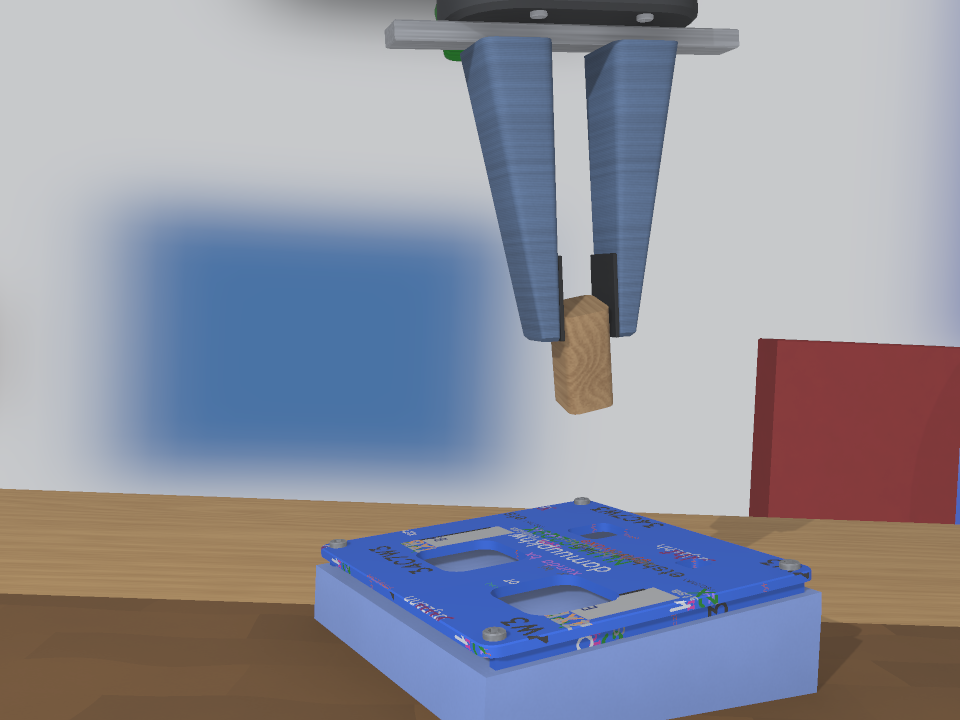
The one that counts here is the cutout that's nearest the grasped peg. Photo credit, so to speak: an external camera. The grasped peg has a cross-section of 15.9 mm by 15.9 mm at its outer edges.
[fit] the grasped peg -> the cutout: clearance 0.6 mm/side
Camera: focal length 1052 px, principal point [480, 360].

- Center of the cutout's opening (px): [598, 530]
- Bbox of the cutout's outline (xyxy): [563, 522, 634, 540]
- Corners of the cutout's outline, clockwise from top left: [563, 529], [604, 522], [634, 531], [592, 540]
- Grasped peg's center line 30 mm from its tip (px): [578, 316]
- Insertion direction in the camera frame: [0.05, 1.00, 0.09]
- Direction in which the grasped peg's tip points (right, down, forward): [0.10, 0.91, 0.40]
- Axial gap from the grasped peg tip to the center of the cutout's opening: 44 mm
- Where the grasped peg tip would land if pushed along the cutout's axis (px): [589, 533]
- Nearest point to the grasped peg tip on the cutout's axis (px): [593, 399]

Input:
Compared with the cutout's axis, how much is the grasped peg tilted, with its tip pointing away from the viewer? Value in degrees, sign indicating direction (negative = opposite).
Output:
19

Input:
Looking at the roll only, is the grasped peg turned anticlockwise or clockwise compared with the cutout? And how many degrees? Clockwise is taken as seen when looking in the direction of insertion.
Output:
Clockwise, 11 degrees

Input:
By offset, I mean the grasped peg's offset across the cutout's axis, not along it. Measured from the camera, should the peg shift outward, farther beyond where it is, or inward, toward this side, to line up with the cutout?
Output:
Outward

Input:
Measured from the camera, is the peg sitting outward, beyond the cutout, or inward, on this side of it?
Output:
Inward

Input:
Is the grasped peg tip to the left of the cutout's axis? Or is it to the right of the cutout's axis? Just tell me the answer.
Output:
Left

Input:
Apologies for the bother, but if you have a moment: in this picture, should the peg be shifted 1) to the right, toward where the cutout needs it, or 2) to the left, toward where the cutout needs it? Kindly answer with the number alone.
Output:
1

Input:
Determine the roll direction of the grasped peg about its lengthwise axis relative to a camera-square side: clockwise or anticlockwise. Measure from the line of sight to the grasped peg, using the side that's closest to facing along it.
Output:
Anticlockwise

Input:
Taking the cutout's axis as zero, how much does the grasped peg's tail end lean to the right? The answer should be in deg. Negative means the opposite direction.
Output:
-1

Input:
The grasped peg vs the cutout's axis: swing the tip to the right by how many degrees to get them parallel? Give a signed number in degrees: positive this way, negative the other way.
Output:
-1
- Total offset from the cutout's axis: 4 mm
